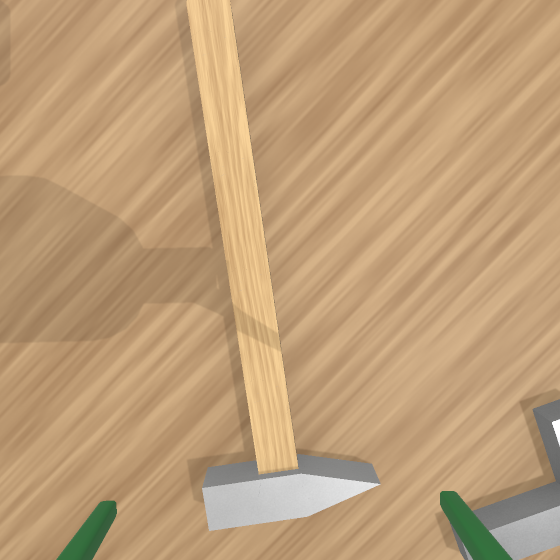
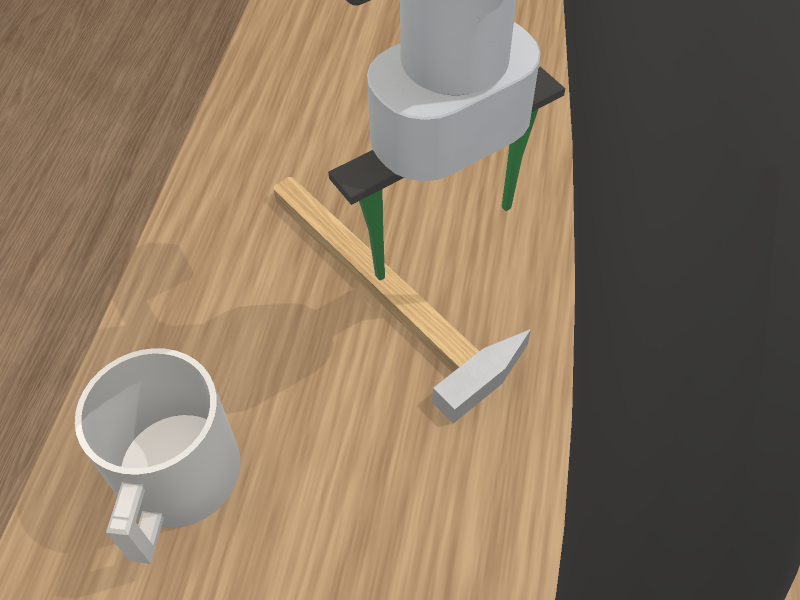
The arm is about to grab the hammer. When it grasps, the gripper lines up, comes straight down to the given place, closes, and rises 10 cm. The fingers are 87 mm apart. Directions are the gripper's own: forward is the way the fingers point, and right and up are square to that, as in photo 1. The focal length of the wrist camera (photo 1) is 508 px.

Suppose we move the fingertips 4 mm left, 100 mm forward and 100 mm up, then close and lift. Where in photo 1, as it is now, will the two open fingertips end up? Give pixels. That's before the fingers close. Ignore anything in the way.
(164, 173) and (358, 169)

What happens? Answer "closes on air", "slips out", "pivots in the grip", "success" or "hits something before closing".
pivots in the grip

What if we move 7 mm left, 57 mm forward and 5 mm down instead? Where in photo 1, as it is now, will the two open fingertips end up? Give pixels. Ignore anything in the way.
(144, 441) and (371, 434)
